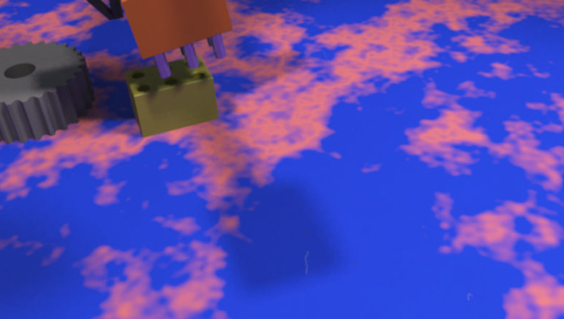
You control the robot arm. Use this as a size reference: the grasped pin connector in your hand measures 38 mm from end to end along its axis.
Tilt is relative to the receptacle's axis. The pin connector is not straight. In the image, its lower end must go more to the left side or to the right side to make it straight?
left

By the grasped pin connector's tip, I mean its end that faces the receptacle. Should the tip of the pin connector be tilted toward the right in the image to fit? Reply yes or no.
no

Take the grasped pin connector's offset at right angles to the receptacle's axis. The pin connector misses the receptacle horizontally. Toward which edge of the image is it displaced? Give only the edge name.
right

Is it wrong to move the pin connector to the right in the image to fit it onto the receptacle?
Yes

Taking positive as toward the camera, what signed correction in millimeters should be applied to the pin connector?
-8.0 mm

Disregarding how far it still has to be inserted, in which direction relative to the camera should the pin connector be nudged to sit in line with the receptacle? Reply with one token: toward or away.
away
